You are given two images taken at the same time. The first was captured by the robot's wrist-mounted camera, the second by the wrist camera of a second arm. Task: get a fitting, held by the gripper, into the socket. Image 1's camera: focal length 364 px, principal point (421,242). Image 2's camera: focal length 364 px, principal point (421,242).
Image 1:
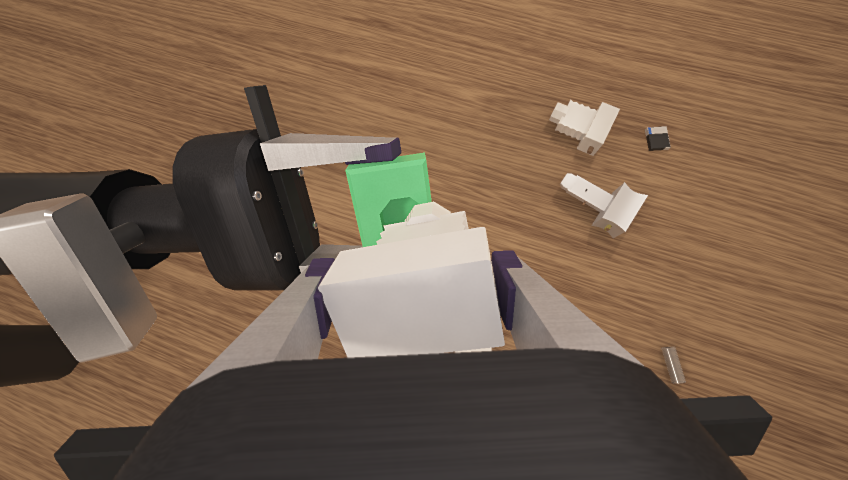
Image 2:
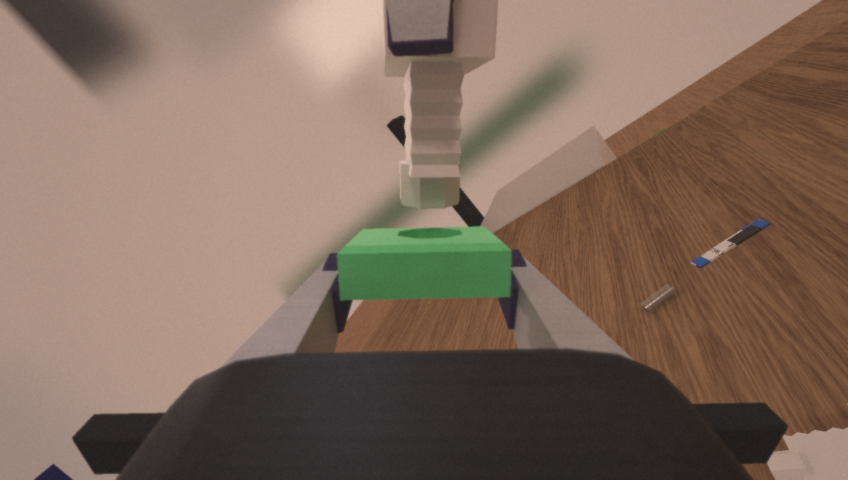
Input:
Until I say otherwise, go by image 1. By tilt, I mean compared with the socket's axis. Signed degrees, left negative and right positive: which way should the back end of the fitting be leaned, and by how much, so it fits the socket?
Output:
+8°

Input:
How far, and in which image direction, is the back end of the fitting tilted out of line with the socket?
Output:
8° to the left

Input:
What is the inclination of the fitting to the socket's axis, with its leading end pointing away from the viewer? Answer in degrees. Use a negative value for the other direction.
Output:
-2

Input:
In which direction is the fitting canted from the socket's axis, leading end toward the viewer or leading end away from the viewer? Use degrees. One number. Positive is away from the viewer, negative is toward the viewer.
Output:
-2

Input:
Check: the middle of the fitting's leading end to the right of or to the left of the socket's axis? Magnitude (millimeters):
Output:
Right, 12 mm

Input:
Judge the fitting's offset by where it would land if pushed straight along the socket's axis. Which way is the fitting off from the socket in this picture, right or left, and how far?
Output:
Right, 12 mm
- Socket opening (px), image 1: (403,219)
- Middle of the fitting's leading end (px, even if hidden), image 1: (429,223)
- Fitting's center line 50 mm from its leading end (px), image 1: (418,284)
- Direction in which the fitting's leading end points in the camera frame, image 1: [0.10, -0.45, 0.89]
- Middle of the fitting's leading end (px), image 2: (428,202)
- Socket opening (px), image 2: (429,232)
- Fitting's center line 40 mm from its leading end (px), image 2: (429,87)
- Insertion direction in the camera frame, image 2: [0.02, 0.98, 0.18]
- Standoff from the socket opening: 10 mm
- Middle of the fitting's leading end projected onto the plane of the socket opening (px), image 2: (429,227)
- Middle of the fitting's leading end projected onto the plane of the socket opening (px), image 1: (428,216)

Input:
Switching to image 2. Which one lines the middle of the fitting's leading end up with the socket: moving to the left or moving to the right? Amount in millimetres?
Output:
0 mm
